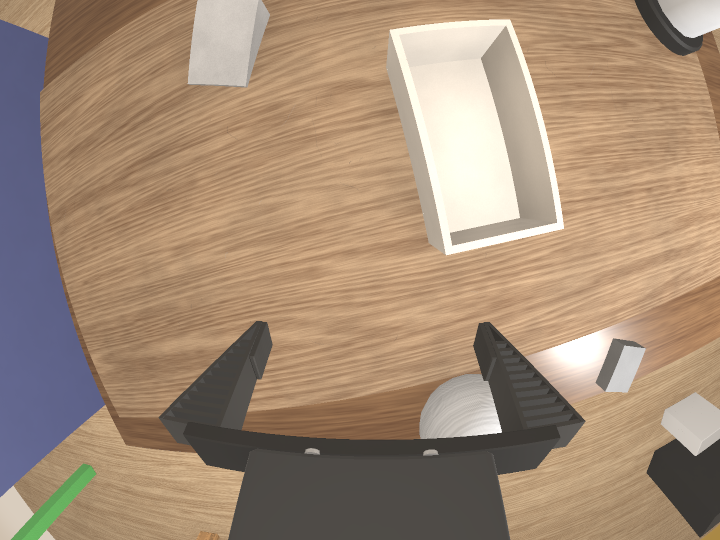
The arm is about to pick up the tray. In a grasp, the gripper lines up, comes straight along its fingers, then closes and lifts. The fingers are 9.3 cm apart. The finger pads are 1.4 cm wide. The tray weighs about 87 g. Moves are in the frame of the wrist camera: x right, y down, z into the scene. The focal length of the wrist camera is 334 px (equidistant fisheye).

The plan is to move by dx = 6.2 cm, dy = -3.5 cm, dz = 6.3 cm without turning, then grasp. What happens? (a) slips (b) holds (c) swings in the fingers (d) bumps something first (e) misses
e

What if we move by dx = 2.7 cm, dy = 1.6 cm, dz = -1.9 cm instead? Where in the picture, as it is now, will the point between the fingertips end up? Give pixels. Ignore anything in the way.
(442, 382)

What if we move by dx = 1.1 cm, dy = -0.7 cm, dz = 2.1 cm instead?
(394, 313)

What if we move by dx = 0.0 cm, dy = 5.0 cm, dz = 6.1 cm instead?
(368, 391)

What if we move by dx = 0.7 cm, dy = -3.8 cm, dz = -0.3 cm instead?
(389, 248)
